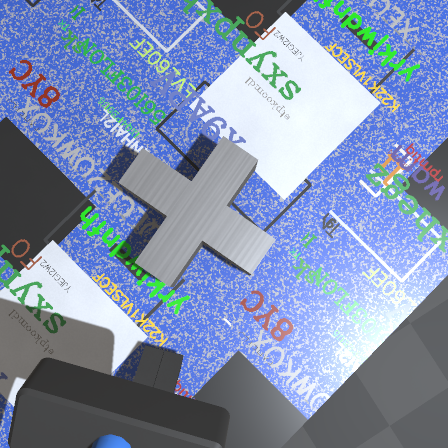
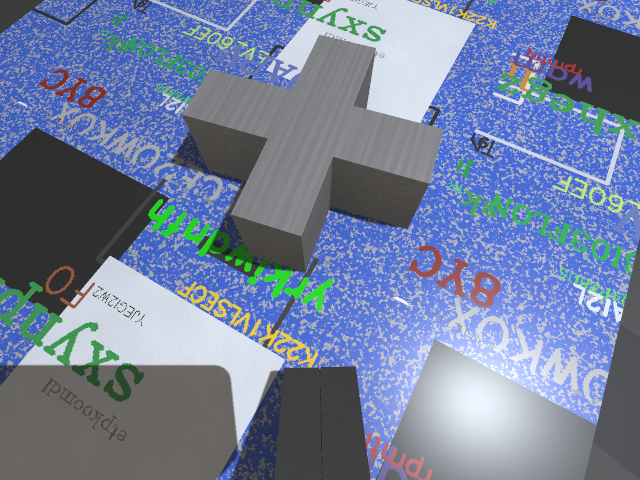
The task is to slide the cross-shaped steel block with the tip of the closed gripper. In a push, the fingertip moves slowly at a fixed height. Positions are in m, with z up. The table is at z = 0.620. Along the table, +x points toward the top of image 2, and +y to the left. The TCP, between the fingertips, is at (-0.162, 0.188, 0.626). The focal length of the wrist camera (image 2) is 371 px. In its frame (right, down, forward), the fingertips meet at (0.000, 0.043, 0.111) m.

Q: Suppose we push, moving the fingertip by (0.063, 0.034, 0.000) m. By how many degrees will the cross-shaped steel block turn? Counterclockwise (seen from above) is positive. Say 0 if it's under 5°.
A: -28

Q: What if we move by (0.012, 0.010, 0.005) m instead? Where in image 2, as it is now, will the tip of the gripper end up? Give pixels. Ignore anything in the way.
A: (287, 337)

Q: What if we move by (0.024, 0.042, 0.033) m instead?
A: (147, 270)
